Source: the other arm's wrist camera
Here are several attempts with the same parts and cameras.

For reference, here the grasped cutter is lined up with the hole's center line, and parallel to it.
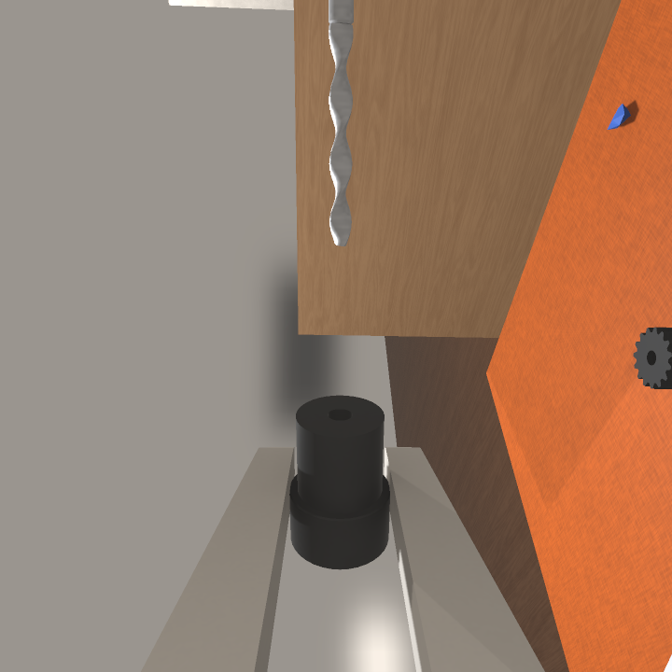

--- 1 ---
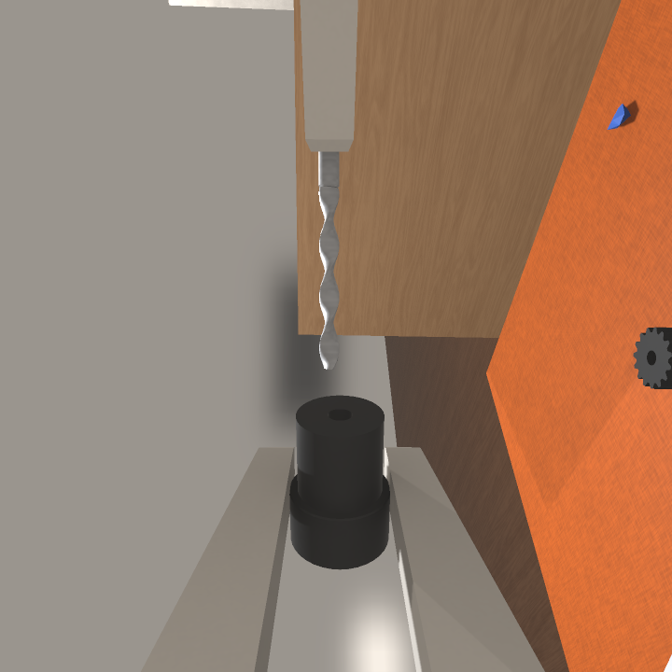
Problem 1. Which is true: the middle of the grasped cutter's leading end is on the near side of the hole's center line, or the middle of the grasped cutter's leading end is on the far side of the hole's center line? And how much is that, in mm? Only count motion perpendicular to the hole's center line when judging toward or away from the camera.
near side, 0.2 mm

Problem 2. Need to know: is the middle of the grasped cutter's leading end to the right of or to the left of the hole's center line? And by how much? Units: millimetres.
left, 1.8 mm

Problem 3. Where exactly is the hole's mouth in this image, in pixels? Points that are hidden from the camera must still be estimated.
[340, 414]

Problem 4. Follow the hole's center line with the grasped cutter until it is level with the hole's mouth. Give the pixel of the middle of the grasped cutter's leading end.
[329, 415]
